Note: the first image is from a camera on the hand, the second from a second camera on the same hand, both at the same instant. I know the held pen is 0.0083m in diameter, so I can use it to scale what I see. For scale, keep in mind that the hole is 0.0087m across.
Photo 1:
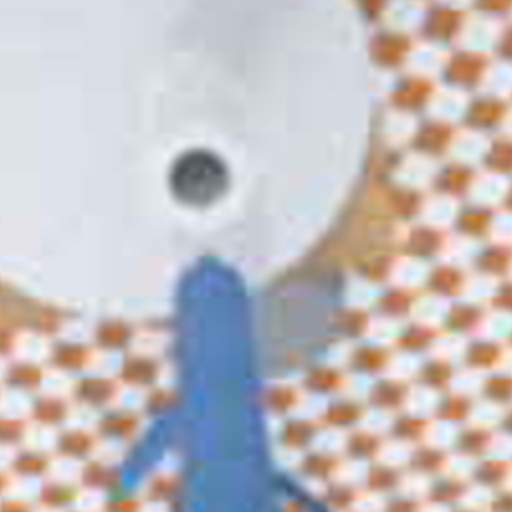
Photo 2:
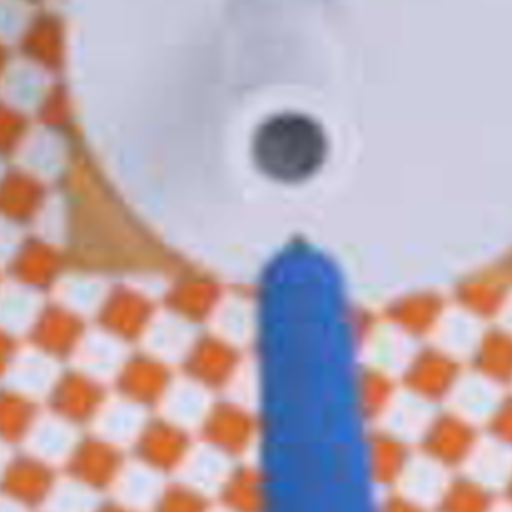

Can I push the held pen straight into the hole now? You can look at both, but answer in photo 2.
Yes. It's lined up and straight, so guide it straight in.

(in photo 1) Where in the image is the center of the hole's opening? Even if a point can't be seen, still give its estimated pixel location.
(199, 179)

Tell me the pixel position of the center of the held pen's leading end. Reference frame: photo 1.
(205, 252)

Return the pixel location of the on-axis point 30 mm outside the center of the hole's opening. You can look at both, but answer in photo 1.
(207, 267)

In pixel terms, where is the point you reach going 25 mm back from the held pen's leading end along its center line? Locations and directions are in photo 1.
(214, 346)

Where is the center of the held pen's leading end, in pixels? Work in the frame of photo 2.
(296, 237)

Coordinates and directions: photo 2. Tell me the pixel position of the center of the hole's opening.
(289, 148)

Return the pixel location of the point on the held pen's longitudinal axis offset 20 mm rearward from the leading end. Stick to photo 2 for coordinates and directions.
(303, 325)

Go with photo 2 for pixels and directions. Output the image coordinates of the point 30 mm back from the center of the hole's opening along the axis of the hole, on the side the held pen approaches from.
(298, 252)

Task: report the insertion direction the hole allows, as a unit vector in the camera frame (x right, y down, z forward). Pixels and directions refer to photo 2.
[-0.01, -0.33, 0.94]

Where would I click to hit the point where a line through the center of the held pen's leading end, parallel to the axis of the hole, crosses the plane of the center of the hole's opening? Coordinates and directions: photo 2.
(289, 150)

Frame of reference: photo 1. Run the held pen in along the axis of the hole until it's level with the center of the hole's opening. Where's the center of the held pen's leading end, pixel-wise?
(199, 178)
